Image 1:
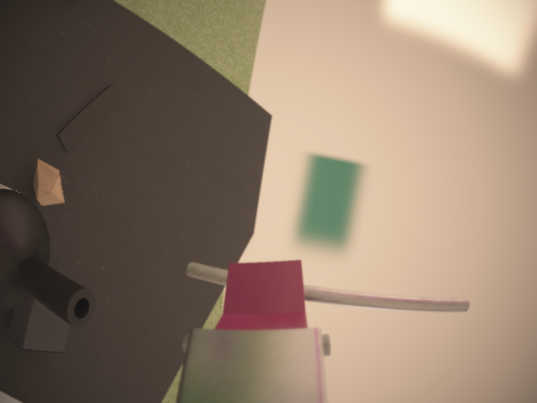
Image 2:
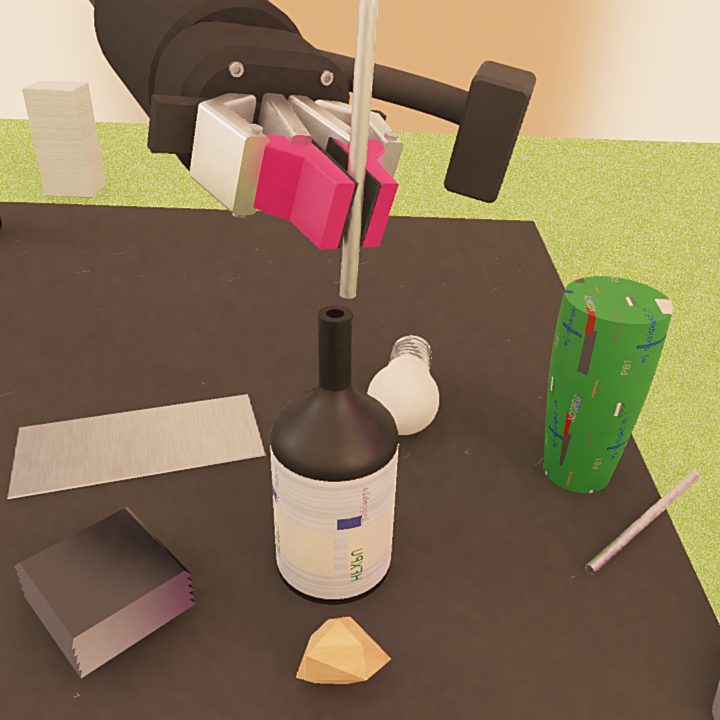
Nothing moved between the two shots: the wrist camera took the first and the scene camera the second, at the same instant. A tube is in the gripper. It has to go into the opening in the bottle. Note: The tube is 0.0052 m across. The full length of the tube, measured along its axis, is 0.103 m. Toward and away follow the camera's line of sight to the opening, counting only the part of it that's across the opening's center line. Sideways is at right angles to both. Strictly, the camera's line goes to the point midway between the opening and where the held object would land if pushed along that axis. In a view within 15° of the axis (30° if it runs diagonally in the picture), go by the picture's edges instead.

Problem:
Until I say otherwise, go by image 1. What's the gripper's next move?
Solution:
Tilt the tube's tail end 4° away from the camera, pivoting on its tip. Shift the tube 26 mm down in the image and 19 mm towards the camera. Then slide it straight in.
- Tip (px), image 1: (190, 268)
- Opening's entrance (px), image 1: (81, 308)
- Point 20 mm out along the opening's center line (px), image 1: (132, 335)
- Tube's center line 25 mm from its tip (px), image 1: (260, 285)
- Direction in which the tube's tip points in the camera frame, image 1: [-0.98, -0.15, 0.15]
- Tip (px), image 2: (347, 295)
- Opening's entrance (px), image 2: (335, 313)
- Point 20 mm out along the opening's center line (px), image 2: (335, 264)
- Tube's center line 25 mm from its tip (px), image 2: (353, 220)
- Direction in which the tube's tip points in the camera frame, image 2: [-0.07, 0.86, 0.50]
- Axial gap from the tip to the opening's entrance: 24 mm
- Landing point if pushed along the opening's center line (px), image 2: (346, 358)
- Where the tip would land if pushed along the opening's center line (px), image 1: (134, 251)

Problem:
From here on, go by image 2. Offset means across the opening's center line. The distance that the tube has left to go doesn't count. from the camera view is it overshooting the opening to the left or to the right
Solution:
to the right

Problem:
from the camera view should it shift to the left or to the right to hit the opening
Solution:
to the left
